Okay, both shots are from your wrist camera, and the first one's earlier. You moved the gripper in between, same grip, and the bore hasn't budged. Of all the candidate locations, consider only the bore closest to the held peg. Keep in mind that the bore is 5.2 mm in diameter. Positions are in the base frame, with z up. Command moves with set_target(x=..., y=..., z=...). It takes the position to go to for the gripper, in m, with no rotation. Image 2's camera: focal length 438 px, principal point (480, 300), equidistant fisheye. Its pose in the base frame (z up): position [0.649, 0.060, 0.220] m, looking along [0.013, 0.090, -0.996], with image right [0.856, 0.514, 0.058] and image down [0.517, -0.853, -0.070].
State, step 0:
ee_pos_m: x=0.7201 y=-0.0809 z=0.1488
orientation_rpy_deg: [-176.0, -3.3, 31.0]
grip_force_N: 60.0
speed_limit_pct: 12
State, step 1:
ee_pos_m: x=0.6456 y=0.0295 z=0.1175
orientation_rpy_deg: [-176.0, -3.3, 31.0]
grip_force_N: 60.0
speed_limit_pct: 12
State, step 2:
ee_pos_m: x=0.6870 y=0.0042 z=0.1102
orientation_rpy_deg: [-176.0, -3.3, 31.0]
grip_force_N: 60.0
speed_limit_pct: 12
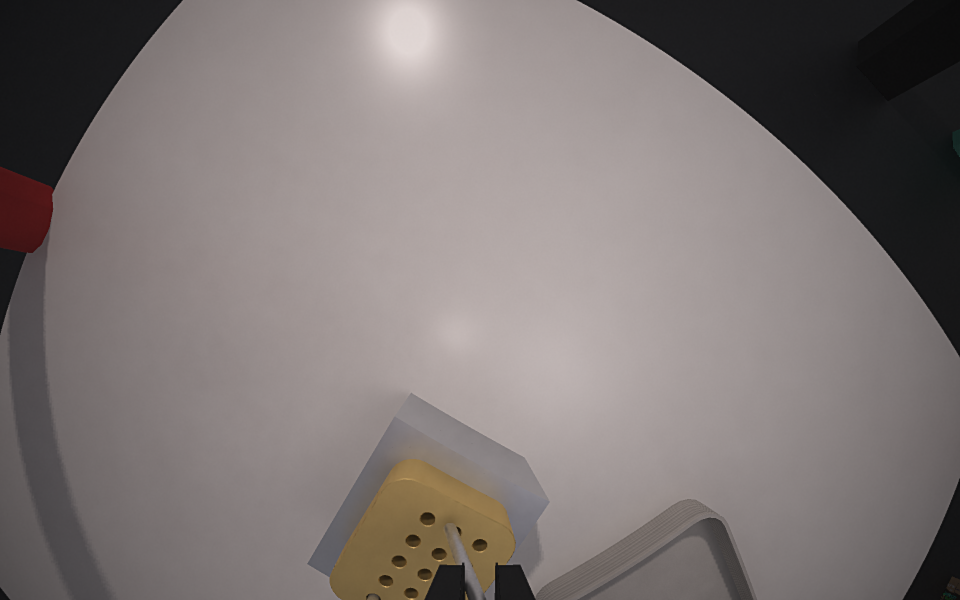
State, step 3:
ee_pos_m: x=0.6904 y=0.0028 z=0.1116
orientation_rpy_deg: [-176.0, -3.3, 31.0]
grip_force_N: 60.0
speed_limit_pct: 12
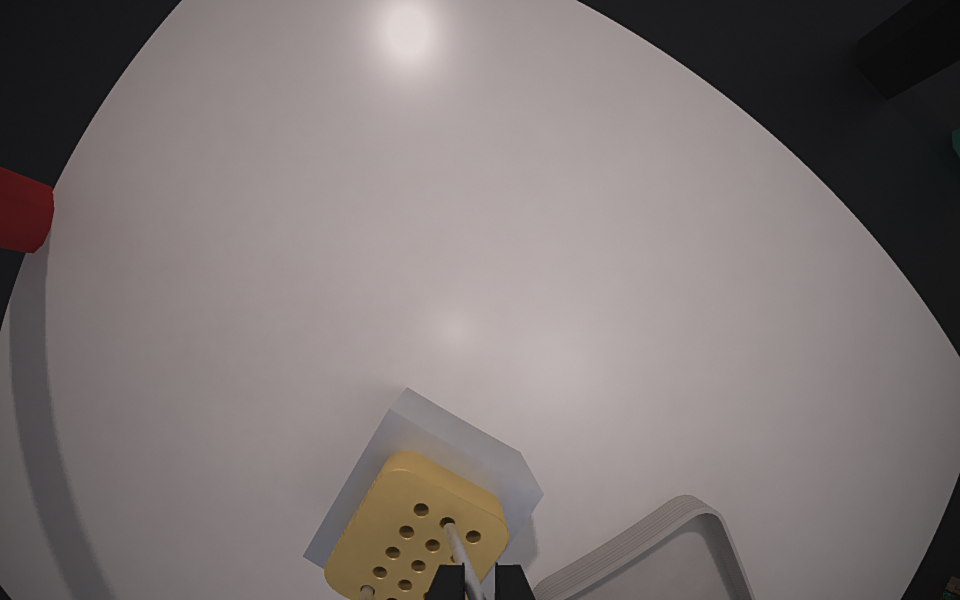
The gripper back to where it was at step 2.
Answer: set_target(x=0.6870, y=0.0042, z=0.1102)
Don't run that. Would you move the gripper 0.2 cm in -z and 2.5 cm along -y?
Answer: set_target(x=0.6904, y=-0.0222, z=0.1096)
